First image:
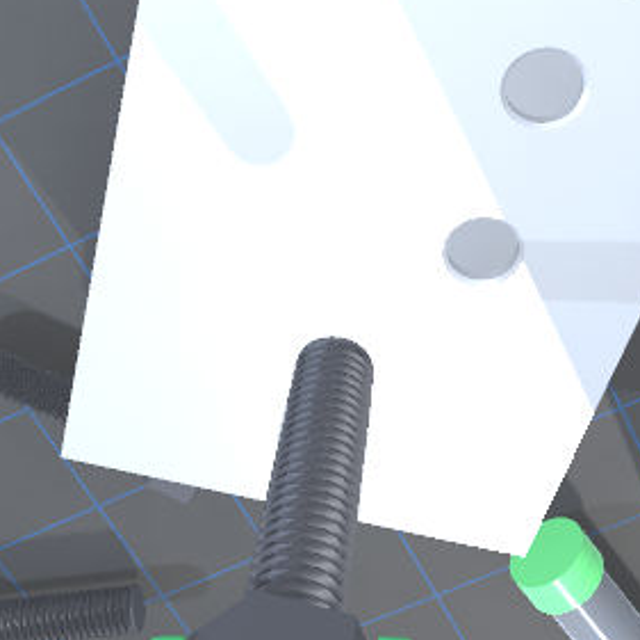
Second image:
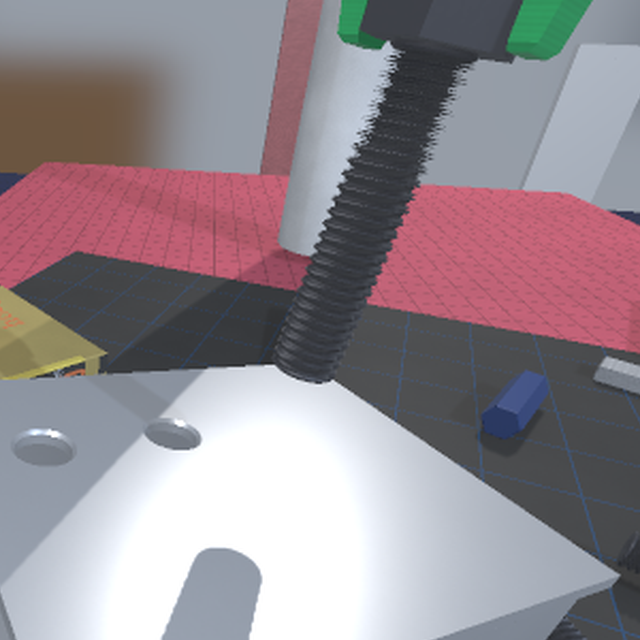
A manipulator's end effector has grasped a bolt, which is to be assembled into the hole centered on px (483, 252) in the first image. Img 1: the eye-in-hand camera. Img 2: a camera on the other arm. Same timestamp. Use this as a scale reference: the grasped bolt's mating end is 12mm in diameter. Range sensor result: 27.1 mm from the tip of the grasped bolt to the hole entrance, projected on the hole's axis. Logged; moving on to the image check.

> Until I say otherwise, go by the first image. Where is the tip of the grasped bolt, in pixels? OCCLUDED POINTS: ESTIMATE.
(335, 366)

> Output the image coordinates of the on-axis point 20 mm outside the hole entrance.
(492, 322)

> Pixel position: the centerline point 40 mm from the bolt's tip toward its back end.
(299, 581)

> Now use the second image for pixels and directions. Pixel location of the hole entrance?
(172, 433)

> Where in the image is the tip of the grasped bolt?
(302, 368)

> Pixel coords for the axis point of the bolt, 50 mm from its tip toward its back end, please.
(433, 51)

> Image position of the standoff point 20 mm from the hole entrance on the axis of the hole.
(191, 354)

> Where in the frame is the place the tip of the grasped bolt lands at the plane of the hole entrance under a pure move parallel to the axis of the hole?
(261, 485)

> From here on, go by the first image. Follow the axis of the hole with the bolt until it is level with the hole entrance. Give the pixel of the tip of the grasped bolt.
(342, 267)

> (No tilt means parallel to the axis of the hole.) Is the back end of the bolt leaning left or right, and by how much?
Left, 3°

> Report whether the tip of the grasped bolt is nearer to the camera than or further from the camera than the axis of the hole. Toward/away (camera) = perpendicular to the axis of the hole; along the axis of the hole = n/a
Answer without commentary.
Further

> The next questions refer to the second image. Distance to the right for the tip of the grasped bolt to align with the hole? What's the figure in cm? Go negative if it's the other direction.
-2.14

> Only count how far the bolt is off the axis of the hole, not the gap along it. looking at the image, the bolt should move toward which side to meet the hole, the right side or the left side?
the left side

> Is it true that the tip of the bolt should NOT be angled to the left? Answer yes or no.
yes

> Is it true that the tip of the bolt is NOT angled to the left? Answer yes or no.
no
